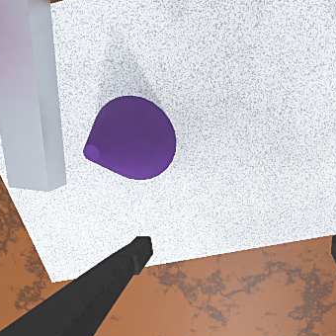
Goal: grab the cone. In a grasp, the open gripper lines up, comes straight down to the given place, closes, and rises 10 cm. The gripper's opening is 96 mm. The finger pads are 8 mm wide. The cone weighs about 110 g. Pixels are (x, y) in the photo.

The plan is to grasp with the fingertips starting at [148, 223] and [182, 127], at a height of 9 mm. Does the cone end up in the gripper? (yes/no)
no
